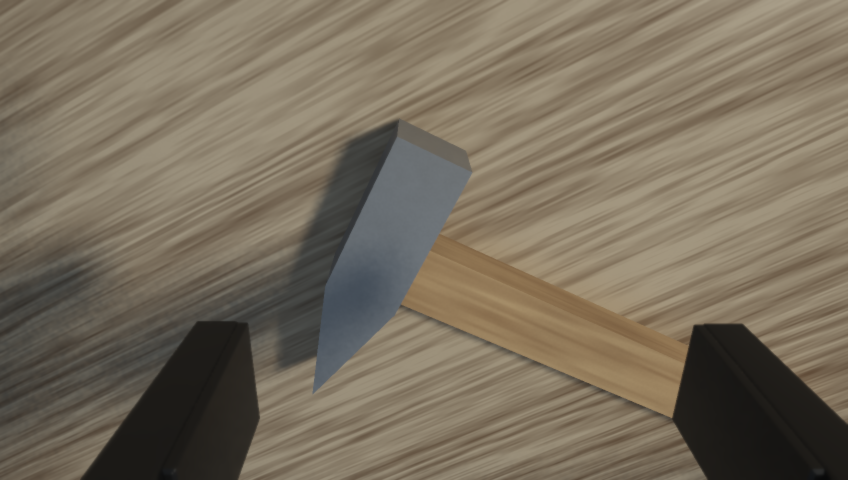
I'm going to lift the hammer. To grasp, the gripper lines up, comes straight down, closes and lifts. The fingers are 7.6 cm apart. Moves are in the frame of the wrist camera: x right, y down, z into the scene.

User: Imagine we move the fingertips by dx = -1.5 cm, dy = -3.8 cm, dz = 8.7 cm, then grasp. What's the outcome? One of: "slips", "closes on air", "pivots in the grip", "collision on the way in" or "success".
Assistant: success

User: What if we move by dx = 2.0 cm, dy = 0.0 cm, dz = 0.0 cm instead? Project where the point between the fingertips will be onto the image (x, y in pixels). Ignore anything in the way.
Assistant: (580, 369)

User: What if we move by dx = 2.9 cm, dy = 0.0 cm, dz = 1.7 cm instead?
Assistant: (602, 353)

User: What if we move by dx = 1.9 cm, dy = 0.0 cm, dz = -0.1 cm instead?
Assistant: (576, 373)

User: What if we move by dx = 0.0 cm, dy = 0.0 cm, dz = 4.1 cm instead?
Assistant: (456, 334)

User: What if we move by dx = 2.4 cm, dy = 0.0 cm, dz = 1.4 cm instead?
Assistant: (580, 356)

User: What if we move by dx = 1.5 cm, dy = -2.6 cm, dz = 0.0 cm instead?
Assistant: (555, 227)

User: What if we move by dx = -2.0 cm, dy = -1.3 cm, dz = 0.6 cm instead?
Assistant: (363, 297)

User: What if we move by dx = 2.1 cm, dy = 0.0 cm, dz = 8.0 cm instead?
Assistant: (518, 314)
